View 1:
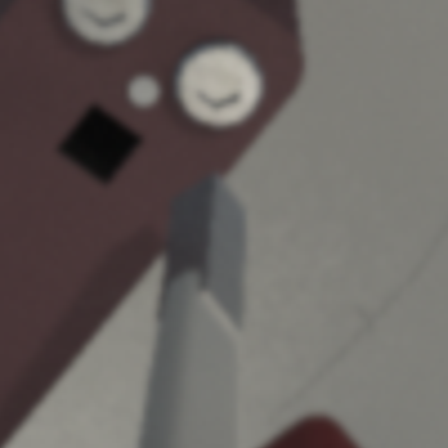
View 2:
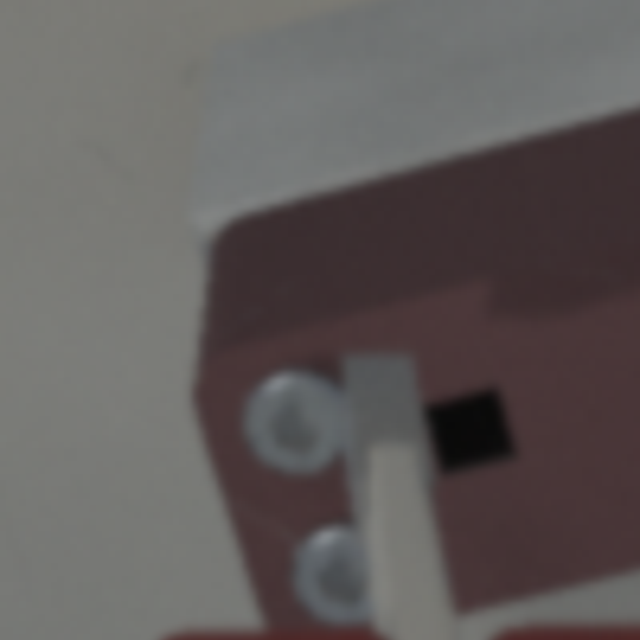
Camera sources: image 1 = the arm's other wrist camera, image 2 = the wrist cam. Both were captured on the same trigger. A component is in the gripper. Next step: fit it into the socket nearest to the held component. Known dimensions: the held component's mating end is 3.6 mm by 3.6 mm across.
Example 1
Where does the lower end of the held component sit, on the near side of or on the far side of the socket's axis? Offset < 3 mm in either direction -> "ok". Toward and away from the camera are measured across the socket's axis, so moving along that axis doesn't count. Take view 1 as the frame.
ok
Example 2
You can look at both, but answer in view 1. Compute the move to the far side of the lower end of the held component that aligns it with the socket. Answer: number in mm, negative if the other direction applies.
-0.8
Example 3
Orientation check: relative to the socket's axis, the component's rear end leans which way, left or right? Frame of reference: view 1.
left
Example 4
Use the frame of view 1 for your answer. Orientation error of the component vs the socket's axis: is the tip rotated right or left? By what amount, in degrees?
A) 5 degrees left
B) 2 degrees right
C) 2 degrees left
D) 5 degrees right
B
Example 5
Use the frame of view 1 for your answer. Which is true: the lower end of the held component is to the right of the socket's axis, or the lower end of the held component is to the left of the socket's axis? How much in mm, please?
7.6 mm right
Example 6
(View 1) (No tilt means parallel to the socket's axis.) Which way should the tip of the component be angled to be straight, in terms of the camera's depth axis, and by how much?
Away from the camera, 2°
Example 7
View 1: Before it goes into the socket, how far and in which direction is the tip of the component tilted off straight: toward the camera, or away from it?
2° toward the camera
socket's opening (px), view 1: (99, 144)
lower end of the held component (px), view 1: (209, 204)
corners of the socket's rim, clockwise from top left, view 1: (93, 105), (141, 139), (105, 183), (58, 149)
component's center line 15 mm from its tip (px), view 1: (200, 312)
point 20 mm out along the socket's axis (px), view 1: (83, 267)
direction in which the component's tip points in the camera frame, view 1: [0.04, -0.26, 0.96]
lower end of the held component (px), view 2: (375, 385)
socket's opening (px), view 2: (469, 432)
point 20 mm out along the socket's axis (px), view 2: (483, 583)
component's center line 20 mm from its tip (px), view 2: (399, 536)
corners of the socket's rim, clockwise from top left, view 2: (424, 408), (496, 389), (514, 455), (443, 474)
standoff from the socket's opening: 7.3 mm
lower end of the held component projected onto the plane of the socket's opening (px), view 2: (374, 336)
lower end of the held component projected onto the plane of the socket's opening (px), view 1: (209, 162)
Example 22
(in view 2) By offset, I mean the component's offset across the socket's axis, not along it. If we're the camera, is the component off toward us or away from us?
toward us
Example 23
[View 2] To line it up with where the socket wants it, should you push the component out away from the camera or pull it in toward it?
Push out
